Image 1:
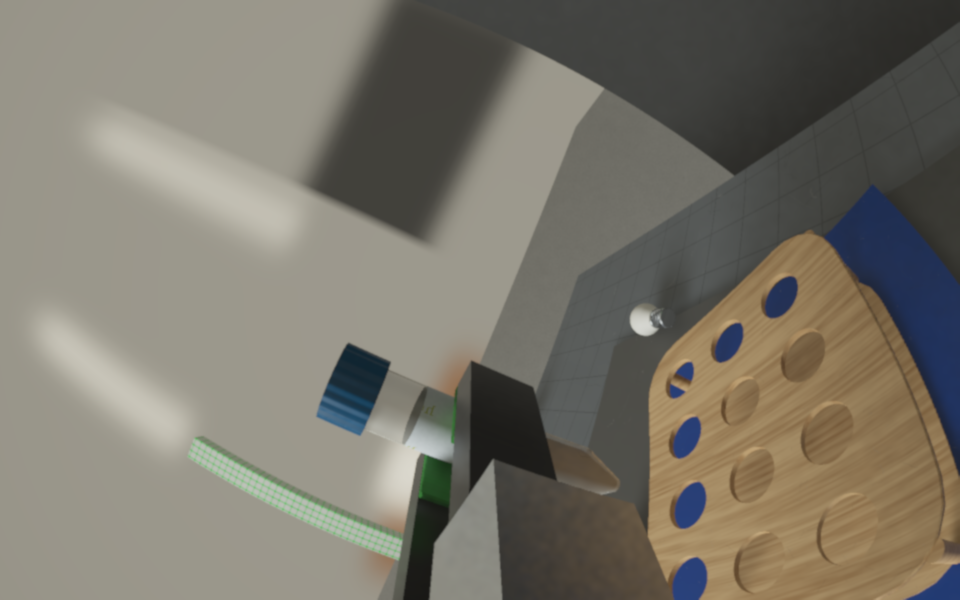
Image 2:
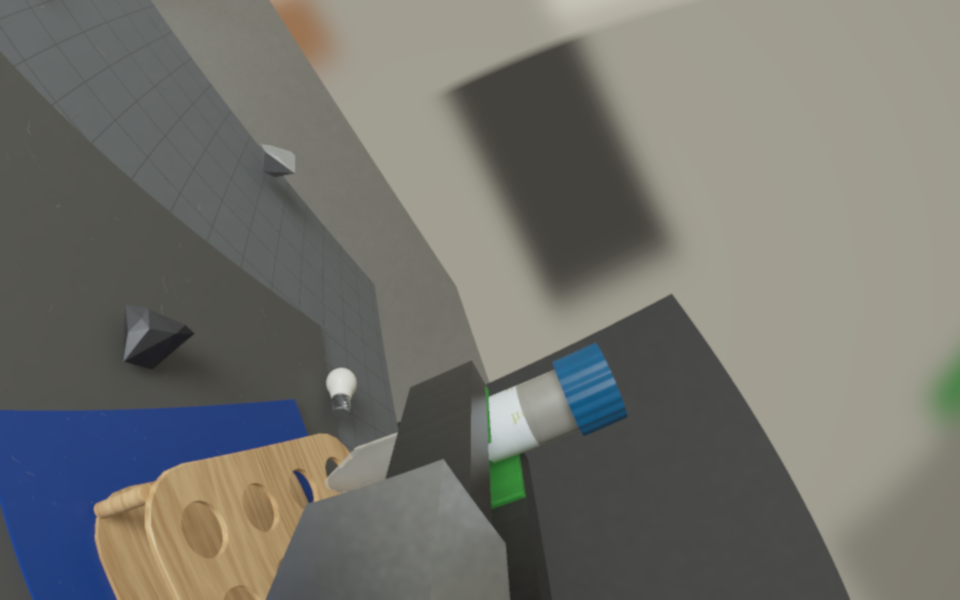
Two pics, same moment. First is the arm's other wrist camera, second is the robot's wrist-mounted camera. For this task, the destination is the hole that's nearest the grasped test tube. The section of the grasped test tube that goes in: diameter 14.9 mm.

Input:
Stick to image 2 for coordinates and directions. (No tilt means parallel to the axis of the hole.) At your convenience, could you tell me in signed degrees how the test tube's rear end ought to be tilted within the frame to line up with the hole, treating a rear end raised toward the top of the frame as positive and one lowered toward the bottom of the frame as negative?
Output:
+2°
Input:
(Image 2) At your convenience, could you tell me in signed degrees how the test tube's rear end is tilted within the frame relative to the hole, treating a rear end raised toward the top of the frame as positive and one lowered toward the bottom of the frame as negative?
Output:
-2°
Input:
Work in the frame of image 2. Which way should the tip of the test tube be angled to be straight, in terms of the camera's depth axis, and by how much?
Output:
Toward the camera, 3°
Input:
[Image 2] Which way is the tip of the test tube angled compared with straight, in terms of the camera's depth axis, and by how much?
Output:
Away from the camera, 3°
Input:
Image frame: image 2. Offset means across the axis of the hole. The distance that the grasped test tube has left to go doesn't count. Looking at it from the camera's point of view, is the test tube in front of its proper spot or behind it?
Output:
front
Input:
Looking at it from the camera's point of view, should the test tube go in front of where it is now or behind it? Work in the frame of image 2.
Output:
behind
